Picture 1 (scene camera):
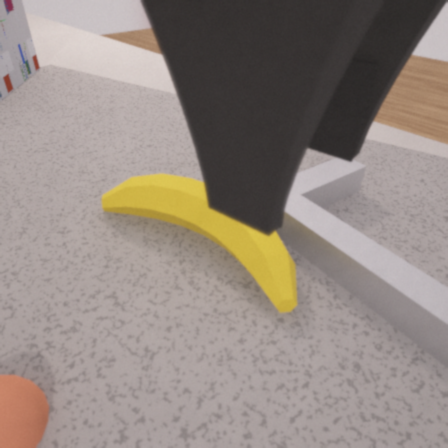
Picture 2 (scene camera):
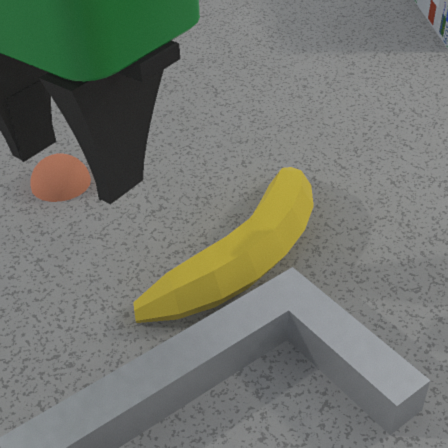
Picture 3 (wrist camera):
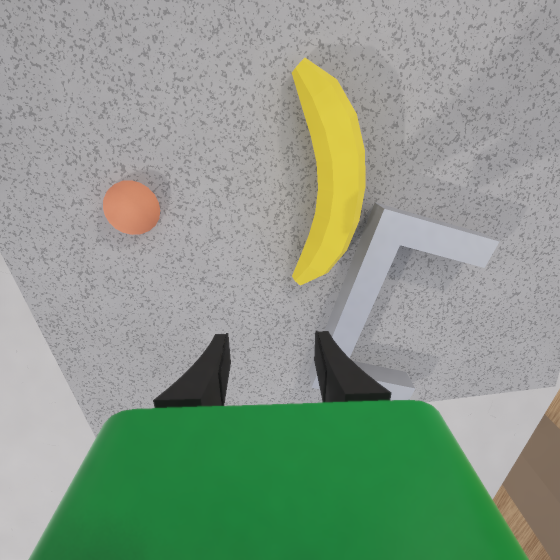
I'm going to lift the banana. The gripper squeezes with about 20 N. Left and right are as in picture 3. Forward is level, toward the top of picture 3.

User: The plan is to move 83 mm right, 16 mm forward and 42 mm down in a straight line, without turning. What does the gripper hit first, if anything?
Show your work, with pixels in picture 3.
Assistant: Path of the gripper's tip: (272, 346) to (412, 278)
Height above the table: 76 mm to 34 mm
Nothing is in the way.
Answer: Nothing
